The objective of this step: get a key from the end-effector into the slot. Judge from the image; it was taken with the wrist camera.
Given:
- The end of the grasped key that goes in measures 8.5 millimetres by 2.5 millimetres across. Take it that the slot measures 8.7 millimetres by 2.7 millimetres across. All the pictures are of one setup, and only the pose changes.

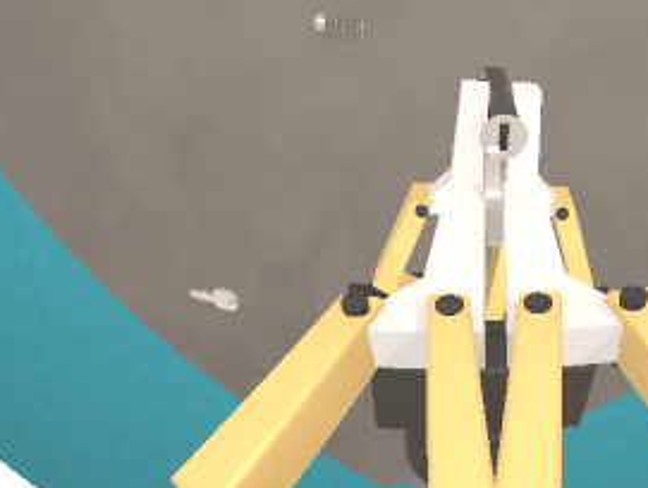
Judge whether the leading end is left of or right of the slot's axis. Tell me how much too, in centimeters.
left, 0.32 cm
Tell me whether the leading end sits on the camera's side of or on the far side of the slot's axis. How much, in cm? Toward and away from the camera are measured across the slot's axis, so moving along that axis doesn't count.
camera's side, 0.22 cm
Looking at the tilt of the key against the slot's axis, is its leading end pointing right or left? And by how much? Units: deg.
right, 4°
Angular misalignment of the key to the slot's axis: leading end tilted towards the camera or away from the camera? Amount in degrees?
towards, 1°
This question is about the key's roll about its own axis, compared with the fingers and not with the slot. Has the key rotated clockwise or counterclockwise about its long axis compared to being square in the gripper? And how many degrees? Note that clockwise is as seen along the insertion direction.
counterclockwise, 1°
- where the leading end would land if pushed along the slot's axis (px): (491, 132)

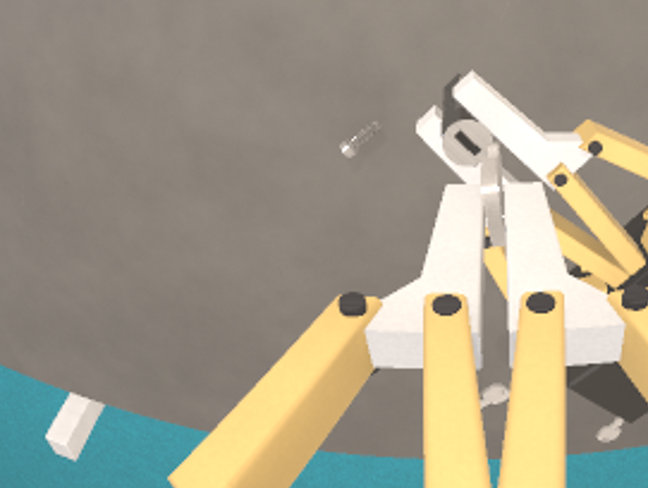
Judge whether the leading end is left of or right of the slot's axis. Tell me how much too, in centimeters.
right, 0.74 cm
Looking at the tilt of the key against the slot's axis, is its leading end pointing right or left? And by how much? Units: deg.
right, 4°
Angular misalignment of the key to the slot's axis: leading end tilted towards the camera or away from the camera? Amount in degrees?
towards, 3°
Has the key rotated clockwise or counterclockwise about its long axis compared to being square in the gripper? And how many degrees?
counterclockwise, 7°
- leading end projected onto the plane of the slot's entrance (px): (493, 140)
